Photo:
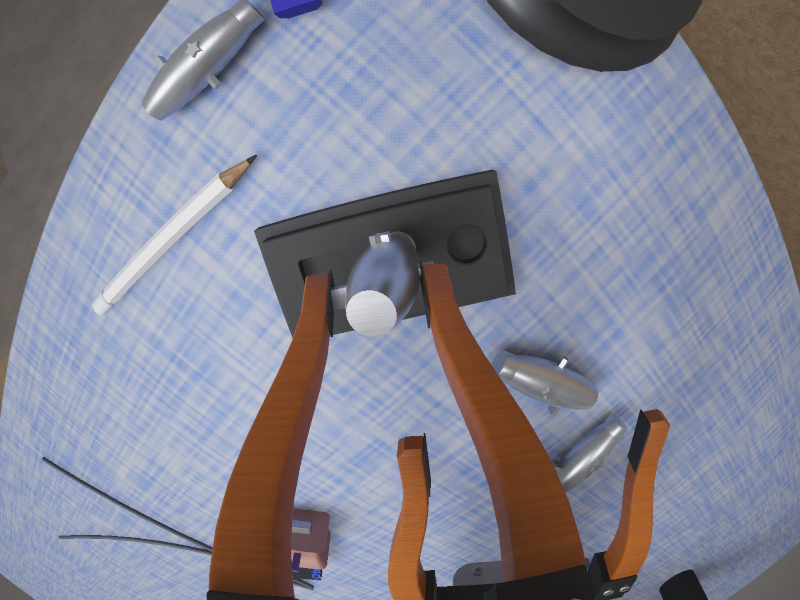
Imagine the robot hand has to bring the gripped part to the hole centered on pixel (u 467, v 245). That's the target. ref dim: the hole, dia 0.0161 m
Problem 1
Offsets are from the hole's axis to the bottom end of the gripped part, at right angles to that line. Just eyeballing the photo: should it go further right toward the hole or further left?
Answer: It should go further right.

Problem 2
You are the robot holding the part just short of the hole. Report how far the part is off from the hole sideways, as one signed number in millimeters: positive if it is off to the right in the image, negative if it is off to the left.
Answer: -26.8 mm

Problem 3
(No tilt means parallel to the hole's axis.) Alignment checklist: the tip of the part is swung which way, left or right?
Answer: right

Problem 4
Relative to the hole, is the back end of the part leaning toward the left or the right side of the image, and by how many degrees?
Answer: Toward the left side, 7 degrees

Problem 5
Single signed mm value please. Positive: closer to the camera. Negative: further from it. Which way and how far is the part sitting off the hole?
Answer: 9.6
